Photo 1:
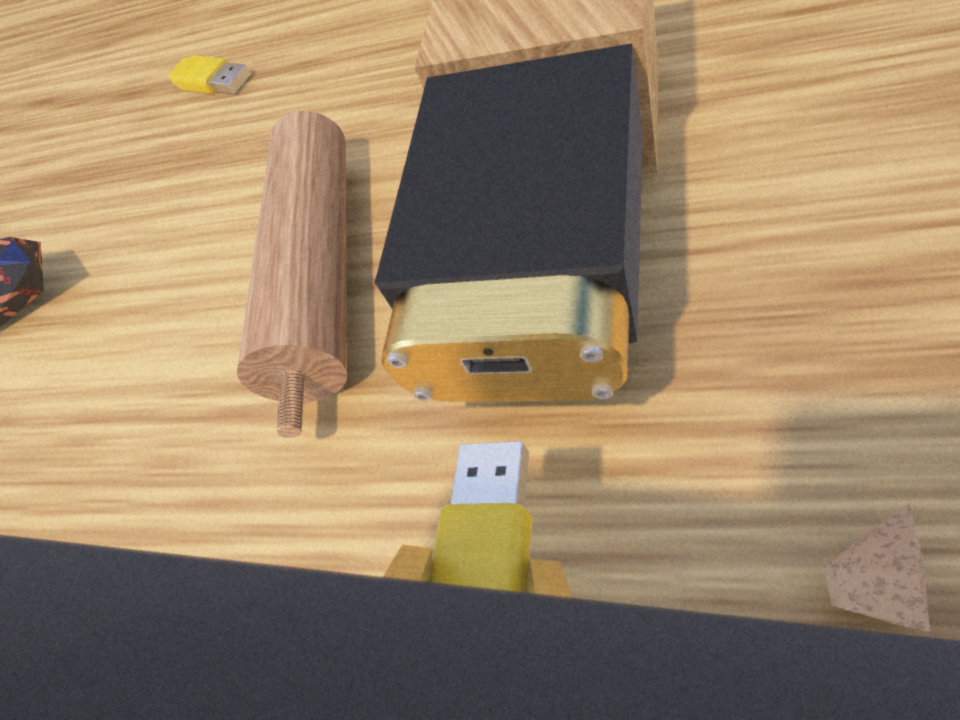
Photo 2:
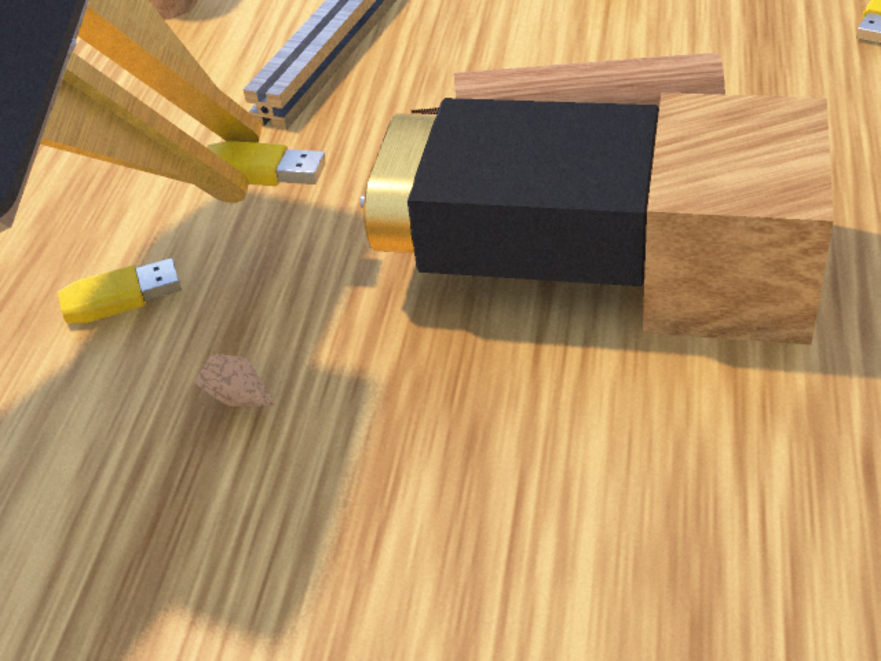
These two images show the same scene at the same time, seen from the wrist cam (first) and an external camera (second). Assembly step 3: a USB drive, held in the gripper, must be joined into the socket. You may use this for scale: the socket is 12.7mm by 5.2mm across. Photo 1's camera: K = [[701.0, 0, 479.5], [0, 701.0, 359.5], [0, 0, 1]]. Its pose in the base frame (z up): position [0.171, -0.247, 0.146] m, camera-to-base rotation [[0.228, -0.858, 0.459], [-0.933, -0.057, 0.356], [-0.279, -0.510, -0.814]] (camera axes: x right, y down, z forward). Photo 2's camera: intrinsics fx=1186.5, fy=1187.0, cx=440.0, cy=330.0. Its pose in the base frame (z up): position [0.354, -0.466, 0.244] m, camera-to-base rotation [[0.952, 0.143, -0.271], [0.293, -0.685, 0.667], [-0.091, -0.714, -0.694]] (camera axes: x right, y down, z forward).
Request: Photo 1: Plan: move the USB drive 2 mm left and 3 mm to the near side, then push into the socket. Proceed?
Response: Not yet. That move goes the wrong way. Tilt the USB drive's tail end 3° to the far side, pivoting on its tip. Roll it 5° clockwise, as seen from its tail end. Shift the USB drive 2 mm left and 3 mm to the far side. Then slide it straight in.
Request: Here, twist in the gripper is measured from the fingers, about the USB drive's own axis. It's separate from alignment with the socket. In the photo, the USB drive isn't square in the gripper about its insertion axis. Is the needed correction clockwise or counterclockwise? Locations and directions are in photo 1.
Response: Clockwise
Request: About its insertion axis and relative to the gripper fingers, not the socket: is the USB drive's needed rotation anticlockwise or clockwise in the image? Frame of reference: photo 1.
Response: clockwise
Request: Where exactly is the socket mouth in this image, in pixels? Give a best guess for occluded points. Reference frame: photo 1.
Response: (495, 365)
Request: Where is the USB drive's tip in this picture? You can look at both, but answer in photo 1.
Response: (494, 447)
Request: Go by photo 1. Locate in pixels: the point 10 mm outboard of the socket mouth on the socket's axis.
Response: (489, 410)
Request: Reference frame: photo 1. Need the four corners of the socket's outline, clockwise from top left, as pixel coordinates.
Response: (461, 359), (524, 357), (530, 371), (469, 372)
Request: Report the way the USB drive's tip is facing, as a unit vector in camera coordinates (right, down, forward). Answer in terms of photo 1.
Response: [0.12, -0.84, 0.54]
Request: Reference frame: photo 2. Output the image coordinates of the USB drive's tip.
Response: (320, 168)
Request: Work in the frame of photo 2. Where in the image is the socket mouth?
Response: (383, 171)
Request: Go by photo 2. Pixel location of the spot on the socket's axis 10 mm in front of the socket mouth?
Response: (351, 170)
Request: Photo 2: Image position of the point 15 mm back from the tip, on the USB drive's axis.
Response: (272, 164)
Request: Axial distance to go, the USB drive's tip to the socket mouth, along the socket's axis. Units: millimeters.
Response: 19 mm
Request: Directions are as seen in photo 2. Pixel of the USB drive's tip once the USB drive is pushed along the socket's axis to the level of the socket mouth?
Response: (380, 170)
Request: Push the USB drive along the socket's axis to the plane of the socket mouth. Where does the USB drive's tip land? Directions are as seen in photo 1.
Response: (506, 358)
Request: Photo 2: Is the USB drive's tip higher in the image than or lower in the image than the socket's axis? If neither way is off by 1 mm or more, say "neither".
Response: neither
